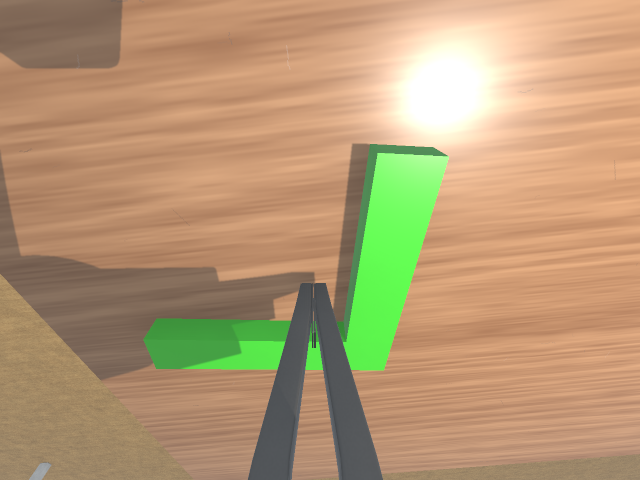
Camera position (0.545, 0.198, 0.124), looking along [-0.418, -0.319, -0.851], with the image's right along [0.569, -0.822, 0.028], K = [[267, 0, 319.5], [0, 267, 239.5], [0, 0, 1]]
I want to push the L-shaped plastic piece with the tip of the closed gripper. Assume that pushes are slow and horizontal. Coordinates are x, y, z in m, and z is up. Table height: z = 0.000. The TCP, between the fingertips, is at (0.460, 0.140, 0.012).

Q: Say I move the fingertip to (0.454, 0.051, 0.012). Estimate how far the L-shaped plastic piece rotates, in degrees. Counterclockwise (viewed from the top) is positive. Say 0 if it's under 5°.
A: -22
